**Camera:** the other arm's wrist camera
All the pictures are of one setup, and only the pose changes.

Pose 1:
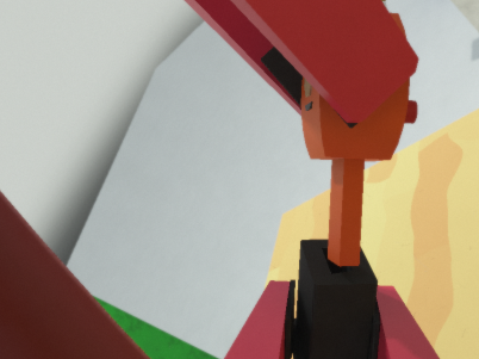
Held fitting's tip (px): (343, 262)

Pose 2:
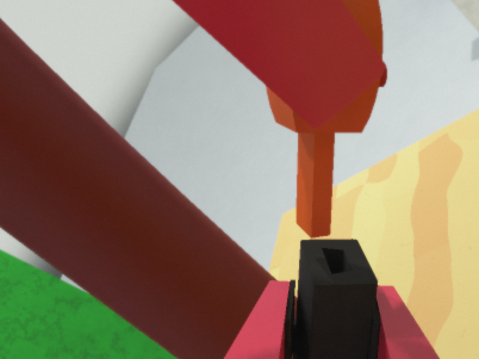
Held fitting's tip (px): (313, 230)

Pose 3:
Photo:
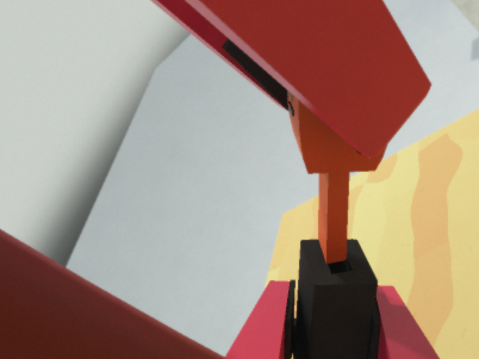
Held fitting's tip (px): (332, 250)

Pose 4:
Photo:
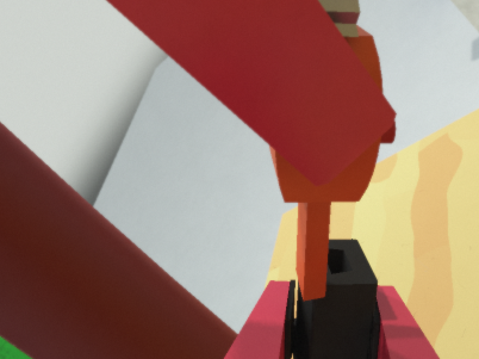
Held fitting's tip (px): (310, 285)

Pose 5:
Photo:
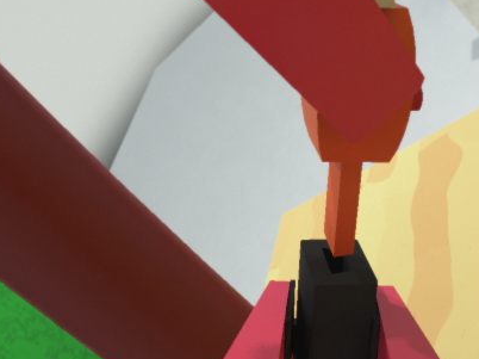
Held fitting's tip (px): (338, 244)

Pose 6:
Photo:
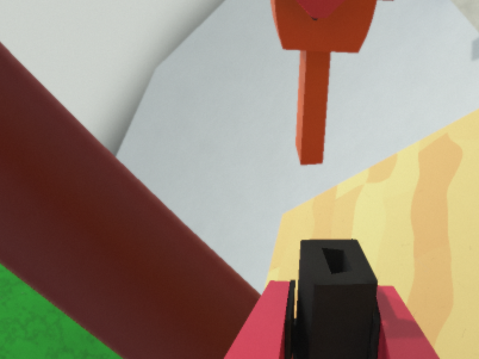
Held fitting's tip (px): (308, 156)

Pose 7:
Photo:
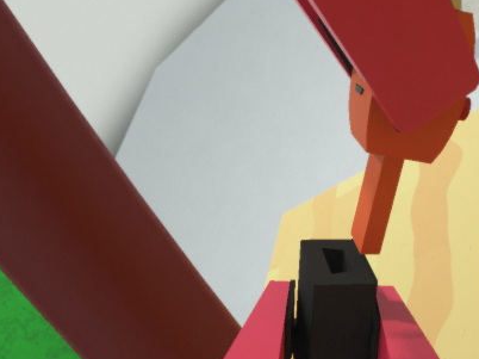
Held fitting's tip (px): (364, 245)

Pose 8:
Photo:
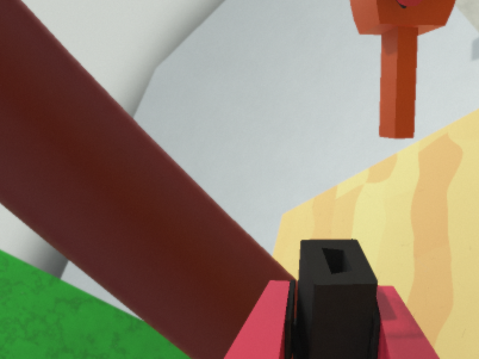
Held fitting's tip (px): (396, 137)
